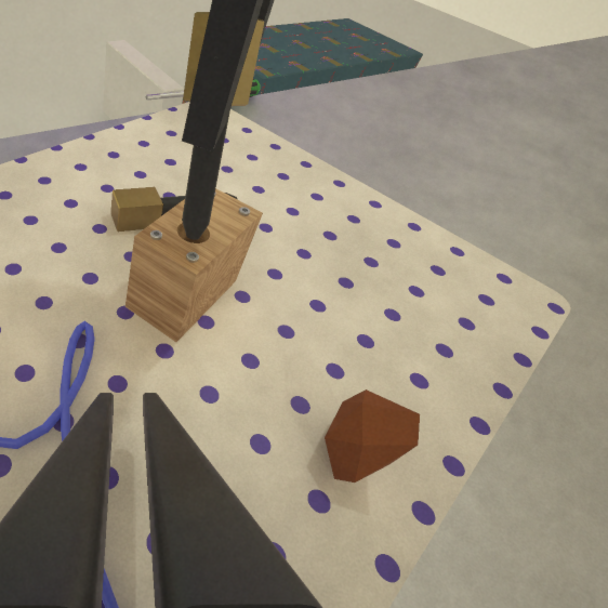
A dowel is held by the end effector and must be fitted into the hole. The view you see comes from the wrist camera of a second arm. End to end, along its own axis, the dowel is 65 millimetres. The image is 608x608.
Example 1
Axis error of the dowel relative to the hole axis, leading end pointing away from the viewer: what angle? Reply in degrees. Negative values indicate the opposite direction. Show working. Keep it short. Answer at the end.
If it were straight, the dowel would be seen about 51° from end-on
It's seen about 70° from end-on
Its top leans 70 - 51 = 19° away from the viewer, so its leading end points toward the viewer
=> -19
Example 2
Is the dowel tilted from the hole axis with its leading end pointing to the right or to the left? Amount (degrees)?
right, 5°
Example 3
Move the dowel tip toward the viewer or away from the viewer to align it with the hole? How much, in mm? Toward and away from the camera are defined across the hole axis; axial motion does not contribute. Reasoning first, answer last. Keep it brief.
Leading end at (192, 237), hole at (193, 232)
Gap along the axis ≈ 3.7 mm
Pushed straight in, it lands at (190, 245)
Its miss has a component of 13.4 px toward the viewer
Scale that way ≈ 1.8 px/mm
Offset = 13.4 / 1.8 = 7.4 mm
=> away, 7.4 mm
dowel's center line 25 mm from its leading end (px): (205, 163)
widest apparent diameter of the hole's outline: 33 px
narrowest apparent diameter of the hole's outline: 21 px
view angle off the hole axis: 51°
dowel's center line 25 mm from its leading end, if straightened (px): (209, 175)
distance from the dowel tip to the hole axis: 7.5 mm
